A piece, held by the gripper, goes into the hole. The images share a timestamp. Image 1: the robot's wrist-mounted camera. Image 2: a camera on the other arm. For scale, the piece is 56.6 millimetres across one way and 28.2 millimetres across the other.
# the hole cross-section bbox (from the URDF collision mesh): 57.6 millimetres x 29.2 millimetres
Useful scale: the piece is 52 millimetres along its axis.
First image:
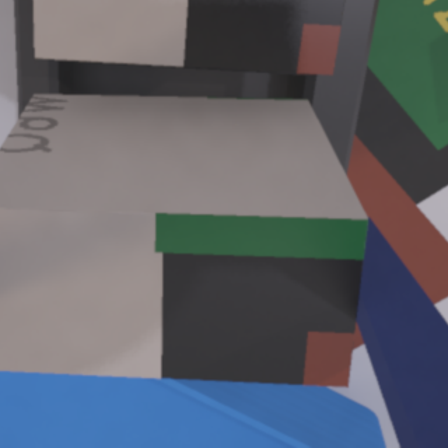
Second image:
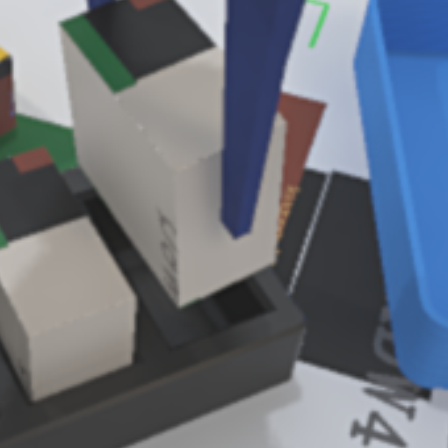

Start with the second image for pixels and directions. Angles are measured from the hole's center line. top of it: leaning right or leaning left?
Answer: left
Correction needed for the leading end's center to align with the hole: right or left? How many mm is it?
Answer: 1 mm right
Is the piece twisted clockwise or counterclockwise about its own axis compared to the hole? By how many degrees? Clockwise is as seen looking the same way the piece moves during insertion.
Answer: 2° counterclockwise
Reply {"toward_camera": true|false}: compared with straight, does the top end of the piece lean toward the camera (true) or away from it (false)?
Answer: {"toward_camera": true}
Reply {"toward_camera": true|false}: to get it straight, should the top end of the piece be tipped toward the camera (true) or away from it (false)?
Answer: {"toward_camera": false}
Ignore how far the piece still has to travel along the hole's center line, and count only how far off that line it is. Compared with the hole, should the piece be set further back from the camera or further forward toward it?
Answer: Further back
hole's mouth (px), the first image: (176, 128)
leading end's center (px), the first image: (168, 159)
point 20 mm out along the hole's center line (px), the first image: (174, 169)
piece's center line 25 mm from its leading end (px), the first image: (164, 213)
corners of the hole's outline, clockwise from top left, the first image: (56, 64), (307, 78), (291, 188), (58, 172)
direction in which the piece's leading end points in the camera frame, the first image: [0.08, -0.33, 0.94]
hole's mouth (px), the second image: (171, 249)
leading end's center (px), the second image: (172, 211)
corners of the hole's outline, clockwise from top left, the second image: (82, 196), (170, 167), (267, 306), (172, 343)
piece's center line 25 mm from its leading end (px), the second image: (169, 148)
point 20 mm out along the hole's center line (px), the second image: (176, 202)
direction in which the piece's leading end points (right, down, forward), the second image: [0.08, 0.60, 0.80]
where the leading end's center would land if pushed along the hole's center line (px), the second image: (167, 255)
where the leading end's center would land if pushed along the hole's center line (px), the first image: (170, 120)
